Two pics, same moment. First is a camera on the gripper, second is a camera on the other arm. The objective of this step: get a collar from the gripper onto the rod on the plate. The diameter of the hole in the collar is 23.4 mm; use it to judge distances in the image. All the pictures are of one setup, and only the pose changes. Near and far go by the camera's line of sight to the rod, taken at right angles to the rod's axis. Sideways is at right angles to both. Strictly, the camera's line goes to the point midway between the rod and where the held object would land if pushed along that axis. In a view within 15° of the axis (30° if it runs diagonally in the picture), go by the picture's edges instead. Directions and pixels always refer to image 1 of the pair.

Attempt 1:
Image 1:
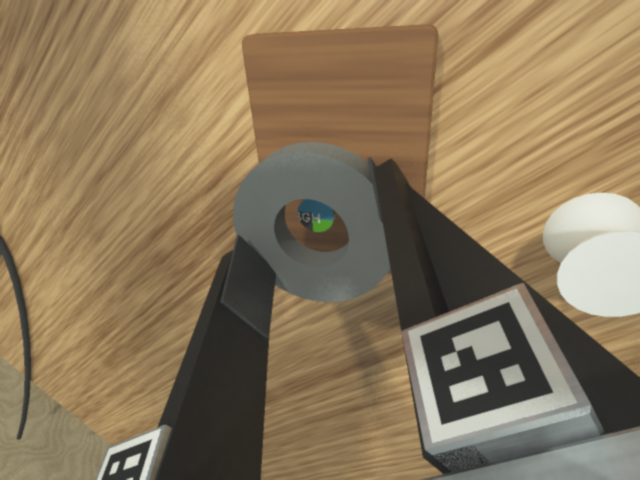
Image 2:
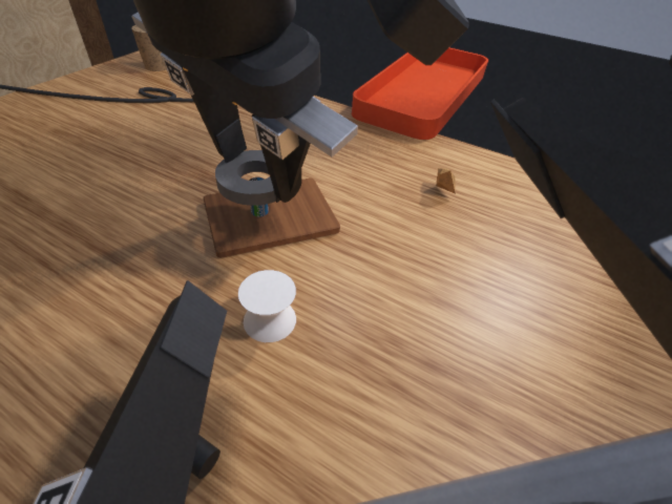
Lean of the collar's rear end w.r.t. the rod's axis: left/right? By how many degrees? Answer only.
0°
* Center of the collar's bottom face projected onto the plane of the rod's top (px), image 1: x=320, y=218
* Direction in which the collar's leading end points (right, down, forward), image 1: [0.29, -0.51, 0.81]

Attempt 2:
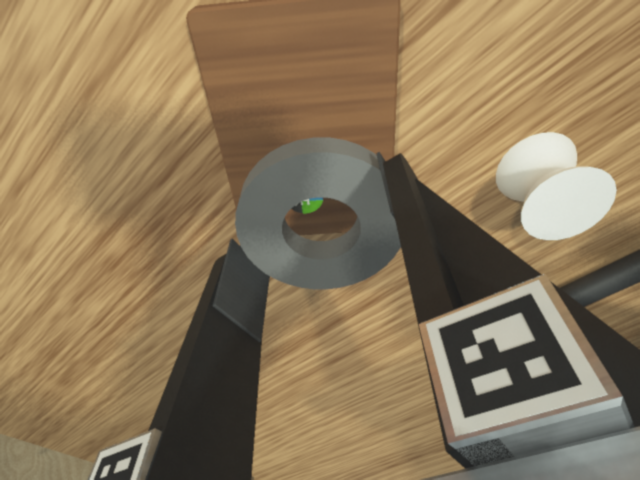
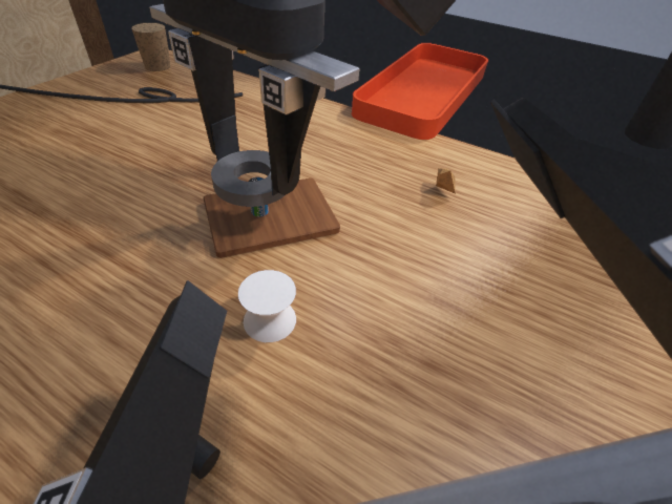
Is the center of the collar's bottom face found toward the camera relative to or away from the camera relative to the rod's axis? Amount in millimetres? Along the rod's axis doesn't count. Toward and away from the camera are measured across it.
Away, 2.9 mm
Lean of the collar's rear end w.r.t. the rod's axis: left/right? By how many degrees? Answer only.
0°
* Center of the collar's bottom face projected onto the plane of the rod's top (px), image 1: x=320, y=205
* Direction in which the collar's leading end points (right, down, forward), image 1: [0.00, -0.64, 0.77]

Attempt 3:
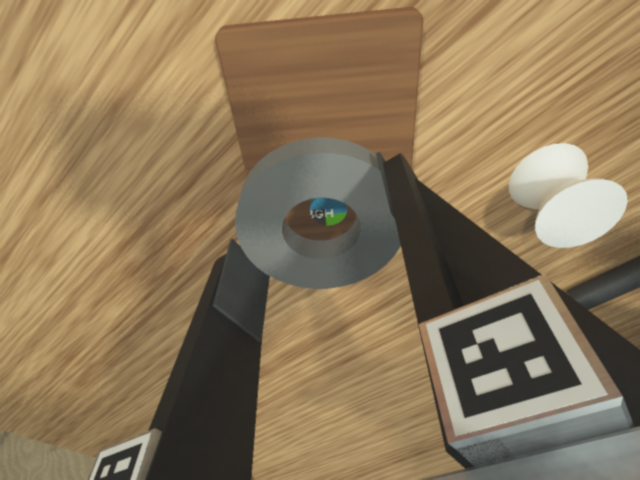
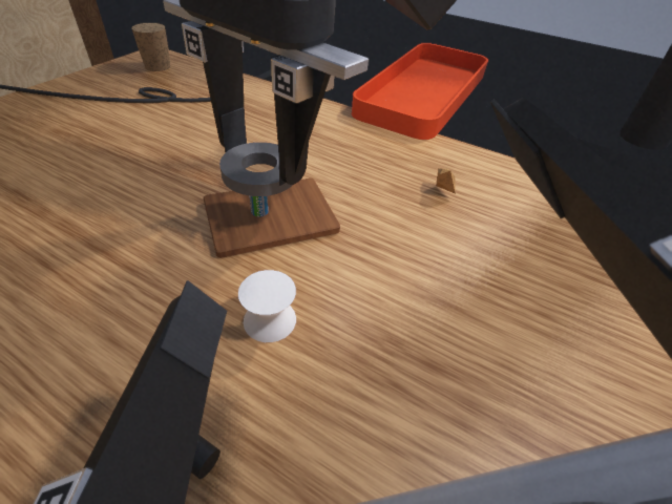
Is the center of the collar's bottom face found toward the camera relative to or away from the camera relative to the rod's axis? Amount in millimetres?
Toward, 3.0 mm
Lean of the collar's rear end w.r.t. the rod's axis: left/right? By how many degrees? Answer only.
0°
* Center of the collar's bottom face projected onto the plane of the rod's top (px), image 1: x=320, y=203
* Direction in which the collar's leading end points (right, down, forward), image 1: [-0.01, -0.64, 0.76]

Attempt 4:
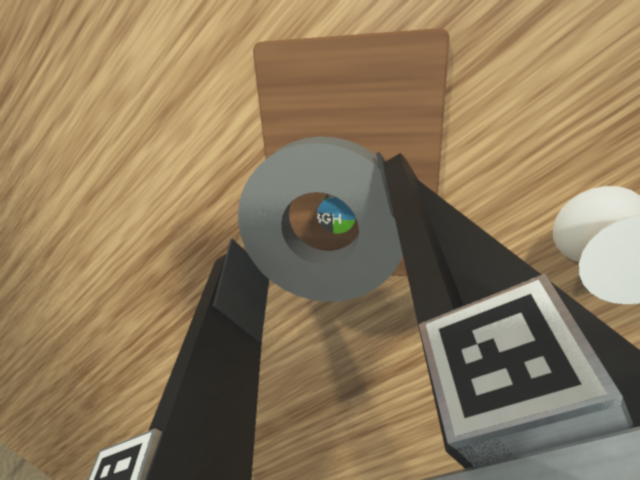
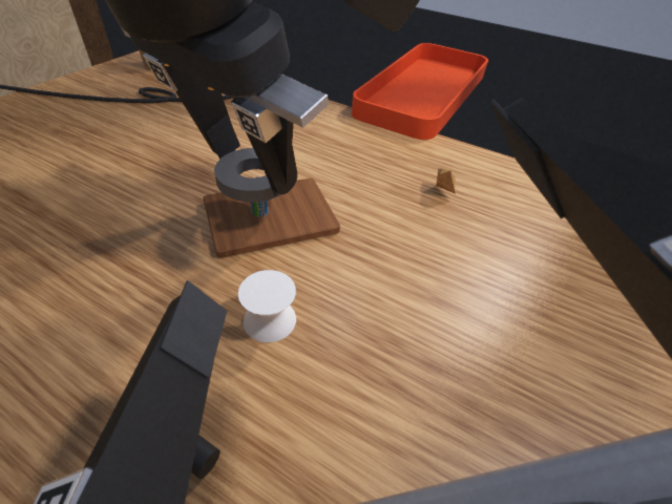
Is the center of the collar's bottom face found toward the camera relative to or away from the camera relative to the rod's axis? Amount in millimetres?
Away, 2.1 mm
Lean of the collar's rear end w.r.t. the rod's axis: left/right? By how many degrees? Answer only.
0°
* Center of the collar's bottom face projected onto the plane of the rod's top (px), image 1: x=325, y=217
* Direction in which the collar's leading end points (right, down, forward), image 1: [0.20, -0.44, 0.88]
